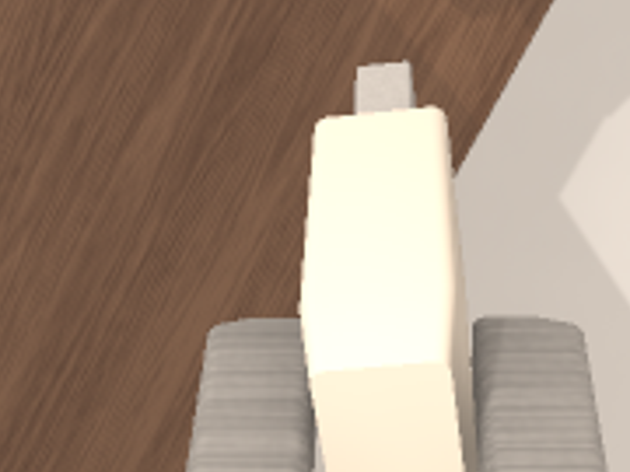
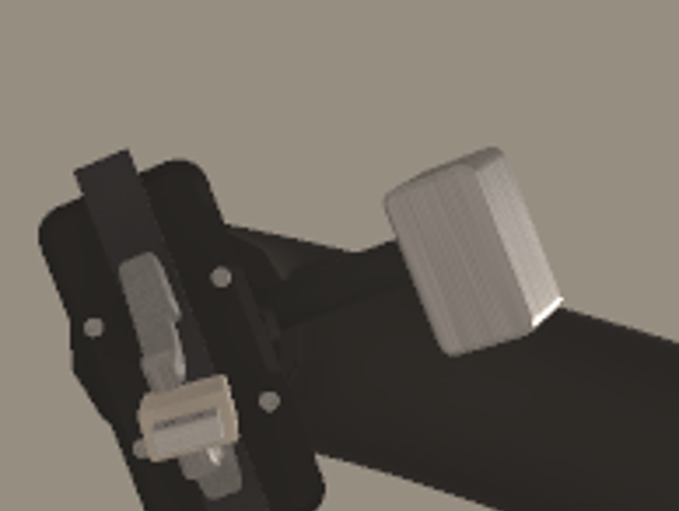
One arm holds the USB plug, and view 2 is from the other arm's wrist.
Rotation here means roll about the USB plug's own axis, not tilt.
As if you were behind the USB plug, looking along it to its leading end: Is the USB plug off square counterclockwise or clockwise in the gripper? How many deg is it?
Counterclockwise, 6 degrees
